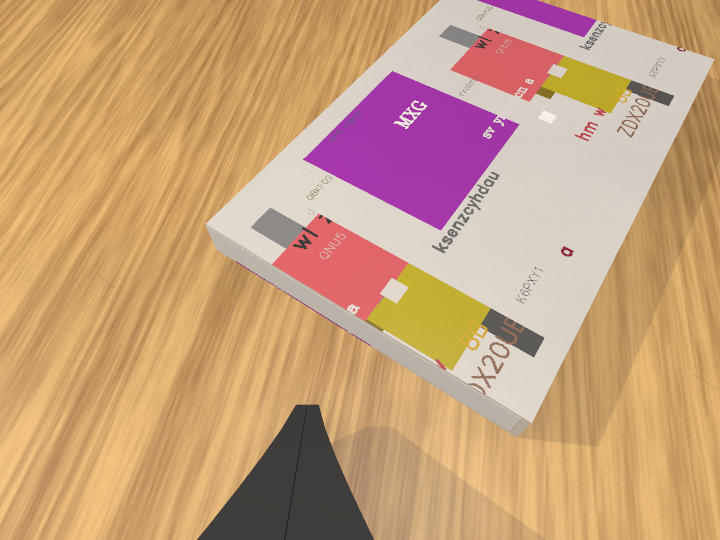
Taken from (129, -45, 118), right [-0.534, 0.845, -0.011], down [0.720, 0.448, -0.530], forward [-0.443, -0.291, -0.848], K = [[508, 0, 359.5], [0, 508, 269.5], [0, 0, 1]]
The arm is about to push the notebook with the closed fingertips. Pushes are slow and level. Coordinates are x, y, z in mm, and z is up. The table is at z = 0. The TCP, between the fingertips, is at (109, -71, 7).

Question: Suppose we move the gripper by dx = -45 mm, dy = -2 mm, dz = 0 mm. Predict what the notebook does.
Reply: It slides along with almost no turn.
